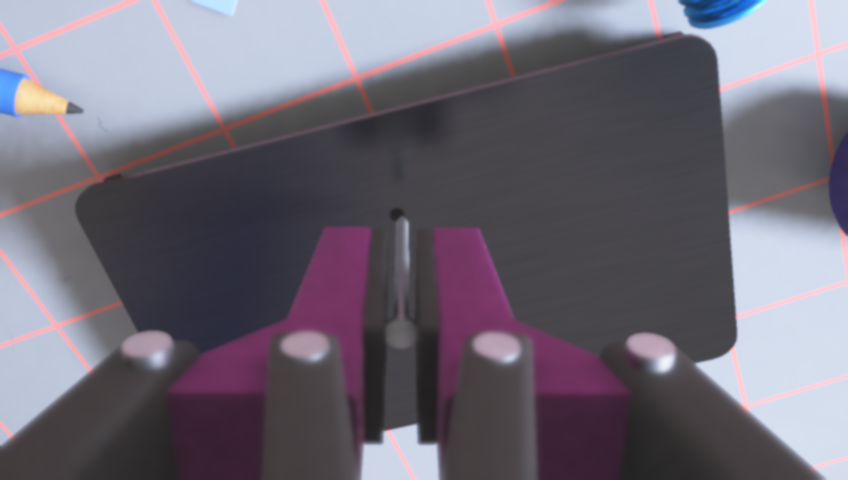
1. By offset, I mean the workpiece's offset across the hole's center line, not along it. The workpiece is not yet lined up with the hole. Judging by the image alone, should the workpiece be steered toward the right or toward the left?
Toward the left
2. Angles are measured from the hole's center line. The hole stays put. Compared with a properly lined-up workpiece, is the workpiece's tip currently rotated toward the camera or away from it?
The tip is rotated 5° away from the camera.
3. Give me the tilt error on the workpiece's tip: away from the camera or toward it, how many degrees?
Away from the camera, 5°
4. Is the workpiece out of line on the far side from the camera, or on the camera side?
On the camera side, 3.0 mm.
